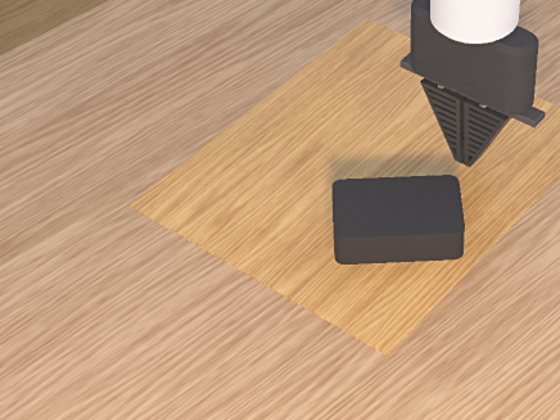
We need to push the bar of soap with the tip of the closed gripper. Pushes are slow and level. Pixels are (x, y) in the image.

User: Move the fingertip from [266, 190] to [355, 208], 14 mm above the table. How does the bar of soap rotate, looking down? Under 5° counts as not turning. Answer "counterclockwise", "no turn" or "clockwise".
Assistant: no turn
